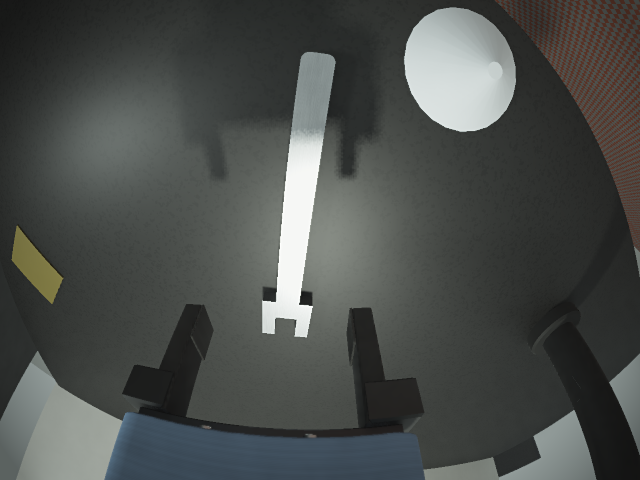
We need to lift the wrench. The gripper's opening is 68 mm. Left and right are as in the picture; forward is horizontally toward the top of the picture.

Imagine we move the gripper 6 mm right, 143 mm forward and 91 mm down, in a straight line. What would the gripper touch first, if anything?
The table

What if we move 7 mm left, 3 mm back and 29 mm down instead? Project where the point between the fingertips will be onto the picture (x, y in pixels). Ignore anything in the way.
(269, 285)

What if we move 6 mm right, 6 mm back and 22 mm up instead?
(286, 368)

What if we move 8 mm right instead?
(293, 321)

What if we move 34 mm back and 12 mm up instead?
(281, 378)

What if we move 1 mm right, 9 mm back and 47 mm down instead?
(287, 273)

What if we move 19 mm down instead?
(279, 293)

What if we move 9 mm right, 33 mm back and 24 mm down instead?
(300, 326)

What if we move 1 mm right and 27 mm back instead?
(283, 352)
